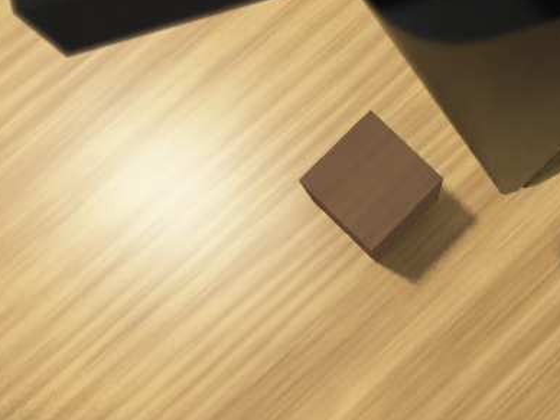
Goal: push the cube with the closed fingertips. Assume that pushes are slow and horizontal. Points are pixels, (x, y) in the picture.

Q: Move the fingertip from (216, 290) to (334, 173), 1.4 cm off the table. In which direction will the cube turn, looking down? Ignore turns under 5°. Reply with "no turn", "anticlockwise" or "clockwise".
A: clockwise
